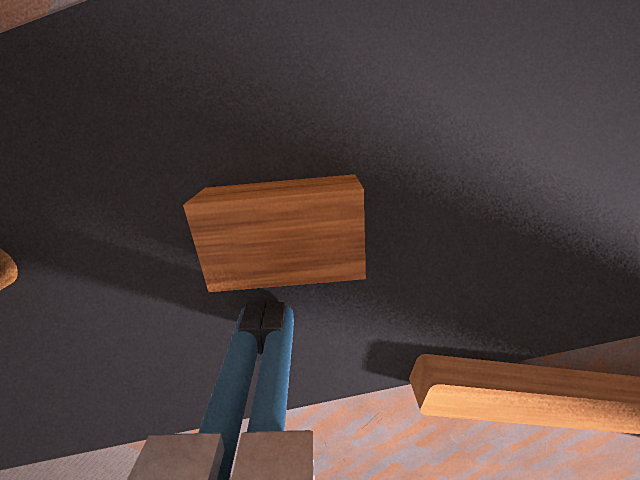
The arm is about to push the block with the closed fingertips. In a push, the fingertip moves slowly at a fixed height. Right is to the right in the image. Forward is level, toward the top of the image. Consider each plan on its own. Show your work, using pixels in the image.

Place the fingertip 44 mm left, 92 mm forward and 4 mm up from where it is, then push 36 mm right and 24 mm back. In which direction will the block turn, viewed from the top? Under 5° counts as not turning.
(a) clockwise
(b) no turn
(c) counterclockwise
Center of mass: [283, 232]
Path: [141, 147] to [235, 201]
The line of the push goes through the center of mass.
The fingertip meets that side 52° from head-on, so it slides along it, and the force ends up right of the center of mass.
That turns it counterclockwise.
Answer: c

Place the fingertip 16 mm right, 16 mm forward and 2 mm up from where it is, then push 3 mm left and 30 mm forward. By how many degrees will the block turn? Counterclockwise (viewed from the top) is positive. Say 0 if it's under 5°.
Center of mass: [283, 232]
Path: [294, 296] to [285, 246]
Looking along the push, its line passes 1 mm left of the center of mass.
That leaves almost no lever to turn it.
Answer: 0
